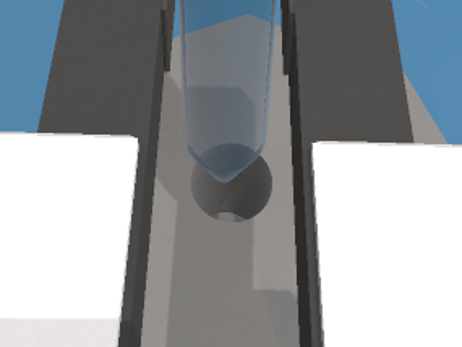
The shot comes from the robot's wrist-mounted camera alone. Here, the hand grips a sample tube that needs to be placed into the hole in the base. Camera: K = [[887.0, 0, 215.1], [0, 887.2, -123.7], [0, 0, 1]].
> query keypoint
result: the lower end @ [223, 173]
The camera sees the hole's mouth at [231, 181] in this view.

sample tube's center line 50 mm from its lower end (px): [227, 11]
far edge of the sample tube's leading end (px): [224, 164]
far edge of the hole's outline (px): [234, 143]
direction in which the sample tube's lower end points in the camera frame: [-0.01, 0.75, 0.66]
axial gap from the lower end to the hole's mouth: 11.6 mm
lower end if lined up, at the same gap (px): [233, 156]
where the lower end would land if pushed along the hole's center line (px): [221, 197]

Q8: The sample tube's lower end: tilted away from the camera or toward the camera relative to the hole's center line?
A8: toward

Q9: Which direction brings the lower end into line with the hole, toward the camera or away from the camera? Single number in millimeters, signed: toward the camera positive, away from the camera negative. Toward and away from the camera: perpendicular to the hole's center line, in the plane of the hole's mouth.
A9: -3.7

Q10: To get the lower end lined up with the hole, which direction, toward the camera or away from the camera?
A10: away

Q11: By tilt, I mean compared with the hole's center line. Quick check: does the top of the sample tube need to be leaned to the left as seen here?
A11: No.

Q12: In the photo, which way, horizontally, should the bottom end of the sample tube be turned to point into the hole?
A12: Left
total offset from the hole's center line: 4.1 mm
